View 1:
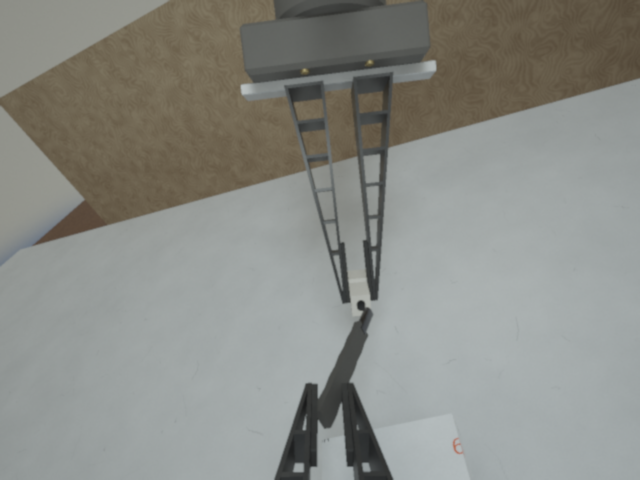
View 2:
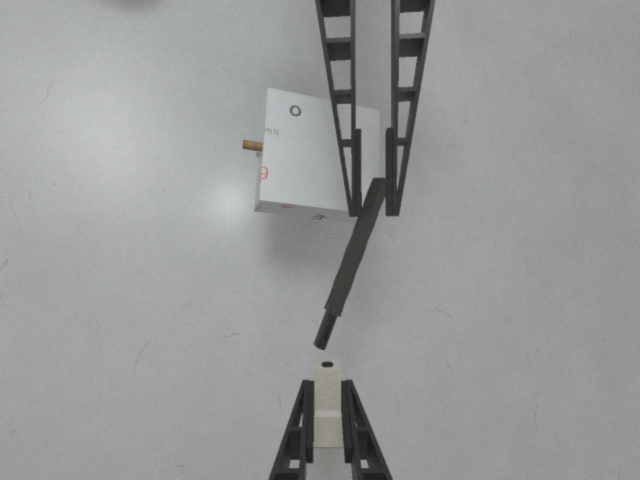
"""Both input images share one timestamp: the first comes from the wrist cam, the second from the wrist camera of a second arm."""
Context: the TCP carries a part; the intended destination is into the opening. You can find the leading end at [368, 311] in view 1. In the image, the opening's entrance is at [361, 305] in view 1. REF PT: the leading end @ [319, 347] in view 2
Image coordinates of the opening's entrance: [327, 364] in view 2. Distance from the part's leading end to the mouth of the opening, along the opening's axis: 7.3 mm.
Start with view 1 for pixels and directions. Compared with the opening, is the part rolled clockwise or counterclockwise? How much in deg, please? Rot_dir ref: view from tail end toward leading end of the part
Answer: Counterclockwise, 23 deg

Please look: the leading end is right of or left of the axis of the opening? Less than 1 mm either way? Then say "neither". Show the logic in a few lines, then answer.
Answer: Leading end at [368, 311], opening at [361, 305]
Gap along the axis ≈ 7.3 mm
Pushed straight in, it lands at [367, 305]
Its miss has a component of 6.1 px right
Scale that way ≈ 1.77 px/mm
Offset = 6.1 / 1.77 = 3.4 mm
Answer: Right

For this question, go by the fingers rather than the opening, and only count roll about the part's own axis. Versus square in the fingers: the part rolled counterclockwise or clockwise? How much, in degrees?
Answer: Counterclockwise, 30 deg

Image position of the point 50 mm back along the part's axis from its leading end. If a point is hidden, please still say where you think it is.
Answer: [341, 375]

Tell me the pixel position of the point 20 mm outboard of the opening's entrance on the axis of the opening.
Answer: [364, 324]

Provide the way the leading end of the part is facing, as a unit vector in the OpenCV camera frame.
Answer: [0.35, -0.41, 0.84]

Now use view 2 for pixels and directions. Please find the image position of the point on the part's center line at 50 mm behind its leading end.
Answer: [360, 234]

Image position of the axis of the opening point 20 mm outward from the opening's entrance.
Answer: [327, 317]

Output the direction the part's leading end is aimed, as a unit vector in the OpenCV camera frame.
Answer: [-0.35, 0.94, 0.00]

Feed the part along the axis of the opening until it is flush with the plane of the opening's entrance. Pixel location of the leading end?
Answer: [319, 364]
